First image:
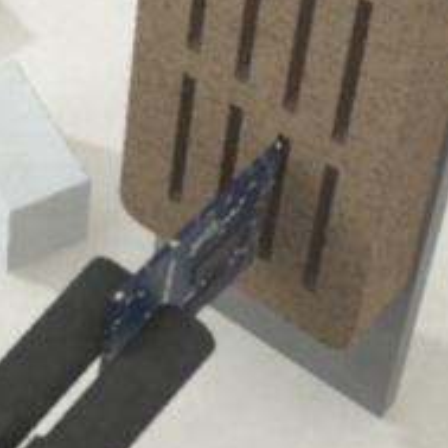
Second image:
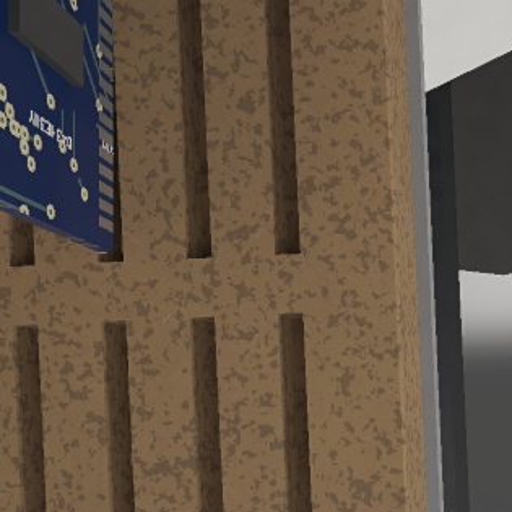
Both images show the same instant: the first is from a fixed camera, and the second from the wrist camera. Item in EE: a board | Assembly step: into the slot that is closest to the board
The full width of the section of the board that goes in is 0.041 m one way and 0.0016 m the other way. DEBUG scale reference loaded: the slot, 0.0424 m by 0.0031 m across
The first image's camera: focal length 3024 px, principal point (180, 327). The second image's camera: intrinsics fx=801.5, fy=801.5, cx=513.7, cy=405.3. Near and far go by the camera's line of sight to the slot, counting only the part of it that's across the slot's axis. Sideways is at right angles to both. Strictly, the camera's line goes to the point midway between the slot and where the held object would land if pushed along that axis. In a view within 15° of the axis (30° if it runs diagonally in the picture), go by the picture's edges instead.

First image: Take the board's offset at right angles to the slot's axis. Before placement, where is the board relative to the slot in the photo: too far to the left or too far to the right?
It's too far to the left.
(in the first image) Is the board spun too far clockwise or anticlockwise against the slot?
clockwise
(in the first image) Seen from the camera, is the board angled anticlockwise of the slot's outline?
No
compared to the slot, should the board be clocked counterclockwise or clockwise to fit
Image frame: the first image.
counterclockwise
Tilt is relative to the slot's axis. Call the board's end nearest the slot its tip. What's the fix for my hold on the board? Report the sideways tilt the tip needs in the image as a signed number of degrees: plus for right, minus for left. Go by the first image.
-4°
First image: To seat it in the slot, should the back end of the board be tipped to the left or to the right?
right
